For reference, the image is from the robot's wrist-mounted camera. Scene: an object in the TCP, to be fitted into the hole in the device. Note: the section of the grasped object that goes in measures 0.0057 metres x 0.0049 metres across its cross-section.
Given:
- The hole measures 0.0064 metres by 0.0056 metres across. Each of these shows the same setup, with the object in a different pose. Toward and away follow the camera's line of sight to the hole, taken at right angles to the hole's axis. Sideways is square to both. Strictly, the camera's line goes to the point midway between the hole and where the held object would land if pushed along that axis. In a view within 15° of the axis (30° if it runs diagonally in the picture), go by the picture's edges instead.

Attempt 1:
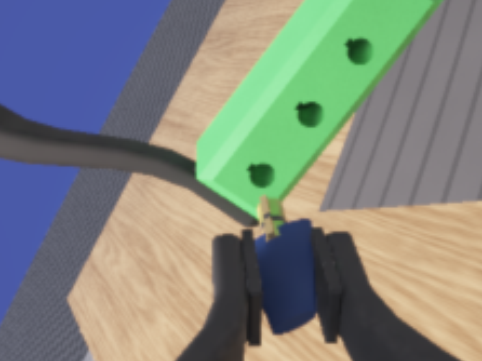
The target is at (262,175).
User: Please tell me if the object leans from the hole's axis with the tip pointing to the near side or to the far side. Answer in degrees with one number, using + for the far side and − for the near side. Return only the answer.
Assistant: -2
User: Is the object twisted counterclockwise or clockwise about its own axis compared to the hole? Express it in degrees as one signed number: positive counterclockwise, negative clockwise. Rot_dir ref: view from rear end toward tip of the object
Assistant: -24
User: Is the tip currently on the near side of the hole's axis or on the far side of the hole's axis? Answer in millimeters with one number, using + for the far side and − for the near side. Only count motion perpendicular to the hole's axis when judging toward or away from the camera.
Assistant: 0.1
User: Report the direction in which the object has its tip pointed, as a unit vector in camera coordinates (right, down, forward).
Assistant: [-0.03, -0.37, 0.93]
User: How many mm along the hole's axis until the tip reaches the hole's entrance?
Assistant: 15.4 mm

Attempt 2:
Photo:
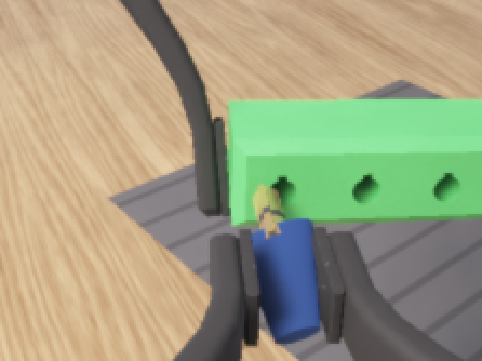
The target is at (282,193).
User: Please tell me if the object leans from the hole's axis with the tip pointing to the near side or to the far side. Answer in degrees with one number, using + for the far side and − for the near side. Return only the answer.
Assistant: -8
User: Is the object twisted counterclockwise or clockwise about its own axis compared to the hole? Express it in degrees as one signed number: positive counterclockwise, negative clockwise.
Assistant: 22
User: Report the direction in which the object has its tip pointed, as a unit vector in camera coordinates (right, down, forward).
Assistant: [-0.07, -0.49, 0.87]
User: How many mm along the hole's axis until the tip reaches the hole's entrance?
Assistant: 0.4 mm

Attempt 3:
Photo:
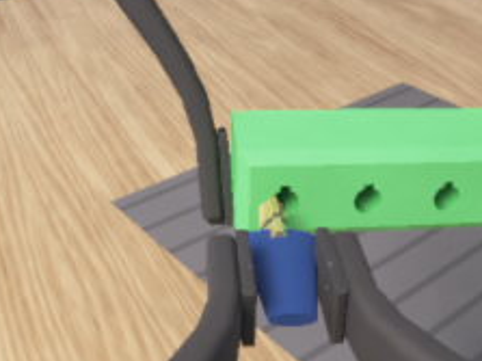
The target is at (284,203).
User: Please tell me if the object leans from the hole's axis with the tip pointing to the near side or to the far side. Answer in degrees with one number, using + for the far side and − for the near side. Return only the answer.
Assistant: 2
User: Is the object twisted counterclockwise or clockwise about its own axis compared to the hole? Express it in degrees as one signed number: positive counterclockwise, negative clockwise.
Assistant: 0
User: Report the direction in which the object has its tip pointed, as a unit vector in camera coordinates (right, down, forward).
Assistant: [-0.02, -0.34, 0.94]
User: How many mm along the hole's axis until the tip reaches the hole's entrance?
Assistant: 1.8 mm

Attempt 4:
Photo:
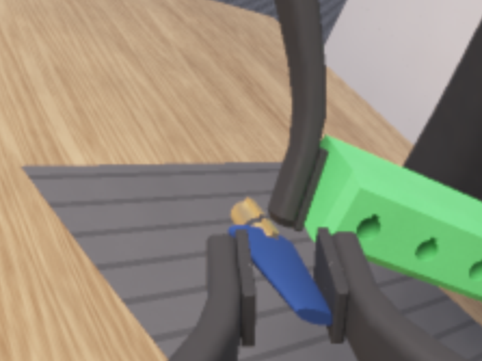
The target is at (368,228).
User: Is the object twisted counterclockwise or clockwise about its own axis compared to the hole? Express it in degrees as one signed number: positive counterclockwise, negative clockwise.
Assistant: -1
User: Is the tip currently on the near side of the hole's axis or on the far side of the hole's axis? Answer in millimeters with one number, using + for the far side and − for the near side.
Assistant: -25.4
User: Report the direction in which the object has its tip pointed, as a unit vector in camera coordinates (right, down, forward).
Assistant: [-0.26, -0.33, 0.91]
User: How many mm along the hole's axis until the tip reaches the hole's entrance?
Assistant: 11.9 mm

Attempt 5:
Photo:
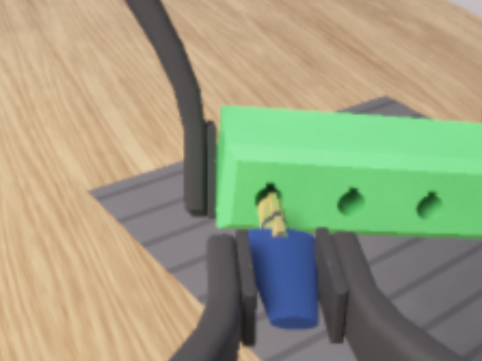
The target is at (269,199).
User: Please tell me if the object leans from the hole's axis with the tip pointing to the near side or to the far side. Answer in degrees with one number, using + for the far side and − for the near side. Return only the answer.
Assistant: 0
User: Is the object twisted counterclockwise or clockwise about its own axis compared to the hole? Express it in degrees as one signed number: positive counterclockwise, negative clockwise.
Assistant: 0
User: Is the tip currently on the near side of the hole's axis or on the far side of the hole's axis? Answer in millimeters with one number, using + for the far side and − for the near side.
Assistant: 0.1
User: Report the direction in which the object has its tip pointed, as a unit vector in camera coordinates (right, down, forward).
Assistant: [-0.03, -0.37, 0.93]
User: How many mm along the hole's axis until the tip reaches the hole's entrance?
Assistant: 2.8 mm
